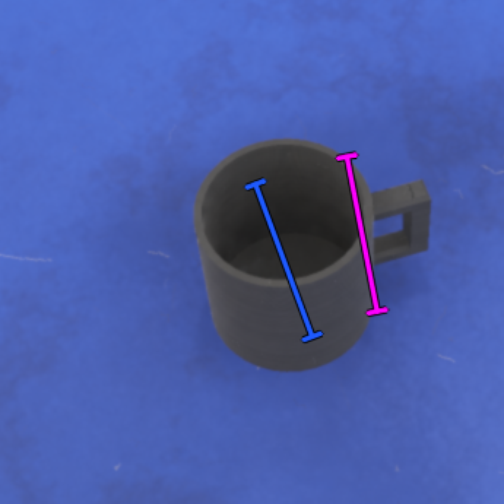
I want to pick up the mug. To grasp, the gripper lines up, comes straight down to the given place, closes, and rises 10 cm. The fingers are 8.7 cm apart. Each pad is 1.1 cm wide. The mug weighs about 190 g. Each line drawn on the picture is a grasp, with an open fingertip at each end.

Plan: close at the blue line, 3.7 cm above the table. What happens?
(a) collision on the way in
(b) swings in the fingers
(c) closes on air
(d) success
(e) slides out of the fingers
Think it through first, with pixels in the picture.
Open fingertips: (255, 184) and (312, 336)
Way in: clear.
The fingers overlap it by 3.9 cm from their tips.
Width at the pads: 7.6 cm
Once gripped, the pads press on it head-on.
Weight: about 190 g
Center of mass: (300, 260), 0.8 cm horizontally from the middle of where it's gripped
The pads can hold that.
Answer: d
